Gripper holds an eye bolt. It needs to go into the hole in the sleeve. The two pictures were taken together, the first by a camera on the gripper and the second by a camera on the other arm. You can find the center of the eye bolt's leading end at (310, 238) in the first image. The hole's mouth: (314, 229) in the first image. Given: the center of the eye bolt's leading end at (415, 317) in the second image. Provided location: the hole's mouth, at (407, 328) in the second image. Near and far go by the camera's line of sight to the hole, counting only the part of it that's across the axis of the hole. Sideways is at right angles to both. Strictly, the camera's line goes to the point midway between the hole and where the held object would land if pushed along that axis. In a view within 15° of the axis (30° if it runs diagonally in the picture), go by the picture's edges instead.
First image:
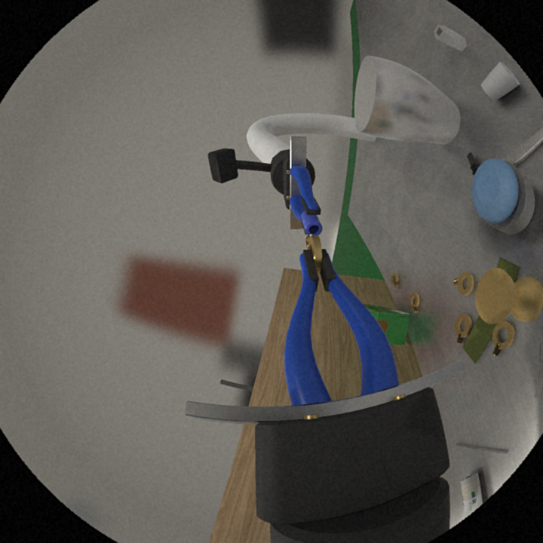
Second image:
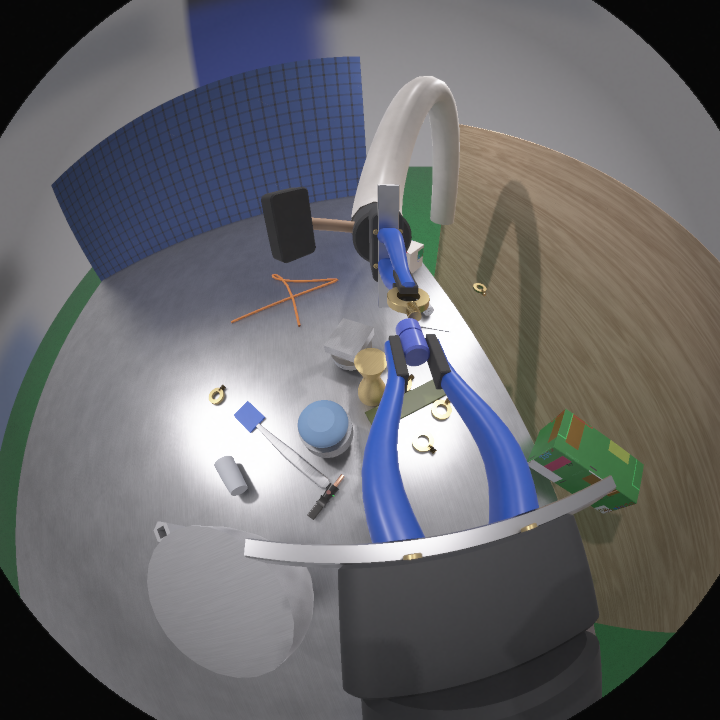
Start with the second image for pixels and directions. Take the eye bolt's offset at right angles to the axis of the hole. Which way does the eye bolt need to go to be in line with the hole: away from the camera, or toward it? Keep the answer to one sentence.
It needs to go away from the camera.
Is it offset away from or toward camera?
Toward
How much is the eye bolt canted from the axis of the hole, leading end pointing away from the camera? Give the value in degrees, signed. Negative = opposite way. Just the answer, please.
2
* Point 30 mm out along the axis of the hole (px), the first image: (322, 253)
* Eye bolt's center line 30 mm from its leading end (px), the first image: (316, 264)
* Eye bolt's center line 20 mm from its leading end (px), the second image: (408, 298)
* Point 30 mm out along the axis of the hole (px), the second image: (398, 301)
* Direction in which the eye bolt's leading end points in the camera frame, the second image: [0.05, 0.67, -0.74]
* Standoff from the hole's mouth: 5 mm
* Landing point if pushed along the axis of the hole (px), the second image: (417, 322)
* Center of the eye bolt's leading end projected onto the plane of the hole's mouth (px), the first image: (309, 235)
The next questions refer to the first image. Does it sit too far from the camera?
Yes.
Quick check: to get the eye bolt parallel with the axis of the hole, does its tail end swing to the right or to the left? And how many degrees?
Right, 2 degrees
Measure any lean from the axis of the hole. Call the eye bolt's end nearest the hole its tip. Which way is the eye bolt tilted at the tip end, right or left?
Right
